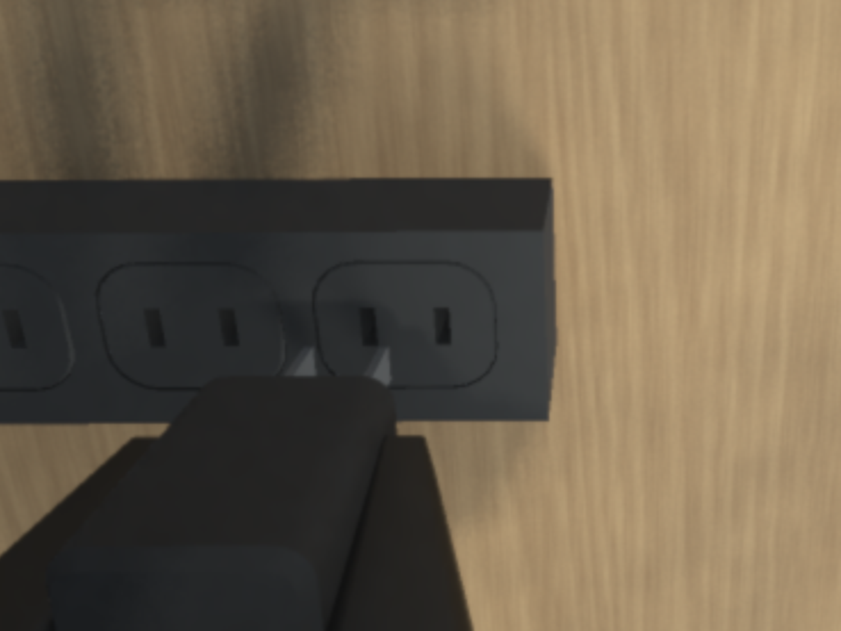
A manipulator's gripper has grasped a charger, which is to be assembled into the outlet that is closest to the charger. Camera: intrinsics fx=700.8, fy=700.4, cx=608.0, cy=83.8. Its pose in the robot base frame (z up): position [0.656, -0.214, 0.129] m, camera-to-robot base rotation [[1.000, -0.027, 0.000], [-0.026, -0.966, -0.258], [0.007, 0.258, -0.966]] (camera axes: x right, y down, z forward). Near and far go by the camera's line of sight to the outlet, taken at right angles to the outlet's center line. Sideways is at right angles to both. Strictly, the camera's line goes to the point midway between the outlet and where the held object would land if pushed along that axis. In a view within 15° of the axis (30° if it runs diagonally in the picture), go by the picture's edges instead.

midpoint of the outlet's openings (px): (405, 326)
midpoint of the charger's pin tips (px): (348, 362)
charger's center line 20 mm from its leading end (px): (298, 447)
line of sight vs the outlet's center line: 37 degrees
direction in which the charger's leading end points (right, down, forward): [-0.01, -0.22, 0.98]
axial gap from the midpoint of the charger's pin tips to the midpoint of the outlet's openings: 2.4 mm
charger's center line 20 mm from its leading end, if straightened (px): (299, 452)

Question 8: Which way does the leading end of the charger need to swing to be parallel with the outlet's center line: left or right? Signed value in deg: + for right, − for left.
-1

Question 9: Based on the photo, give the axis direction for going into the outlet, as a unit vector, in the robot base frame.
[0.00, 0.00, -1.00]

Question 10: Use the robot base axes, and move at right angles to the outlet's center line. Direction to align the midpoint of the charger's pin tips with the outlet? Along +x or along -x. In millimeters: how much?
9.7 mm +x

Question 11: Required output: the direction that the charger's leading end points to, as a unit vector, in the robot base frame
[0.00, -0.04, -1.00]

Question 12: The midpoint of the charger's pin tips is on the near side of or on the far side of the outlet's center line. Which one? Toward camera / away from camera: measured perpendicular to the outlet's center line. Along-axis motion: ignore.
far side

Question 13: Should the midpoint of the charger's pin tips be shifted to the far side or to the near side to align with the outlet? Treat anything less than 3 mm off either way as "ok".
near side

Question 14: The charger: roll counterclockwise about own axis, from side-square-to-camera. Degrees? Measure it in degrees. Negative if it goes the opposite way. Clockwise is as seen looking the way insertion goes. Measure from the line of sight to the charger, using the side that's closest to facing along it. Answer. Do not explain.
+31

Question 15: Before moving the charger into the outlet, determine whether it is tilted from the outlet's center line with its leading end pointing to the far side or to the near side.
far side

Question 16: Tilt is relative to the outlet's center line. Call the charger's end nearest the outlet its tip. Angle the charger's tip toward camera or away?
toward

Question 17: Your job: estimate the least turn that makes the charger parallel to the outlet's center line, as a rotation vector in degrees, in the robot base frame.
[2, 0, 0]
